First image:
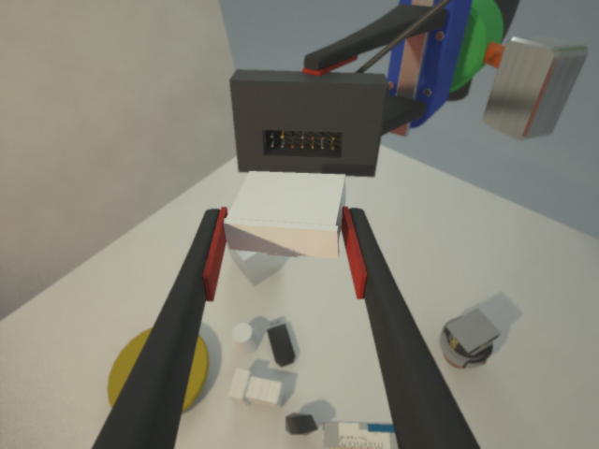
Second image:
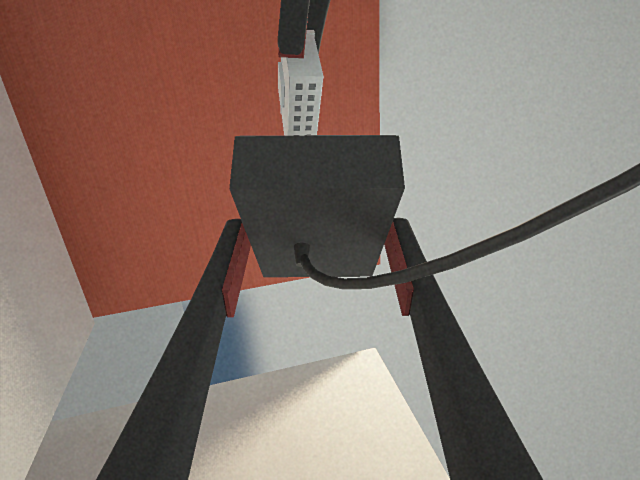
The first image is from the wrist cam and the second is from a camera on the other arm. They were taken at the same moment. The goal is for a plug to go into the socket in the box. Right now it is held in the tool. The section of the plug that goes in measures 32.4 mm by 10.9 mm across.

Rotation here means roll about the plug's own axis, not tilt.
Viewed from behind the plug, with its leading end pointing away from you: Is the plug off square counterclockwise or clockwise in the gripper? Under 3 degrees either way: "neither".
counterclockwise

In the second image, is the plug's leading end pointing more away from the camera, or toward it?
toward
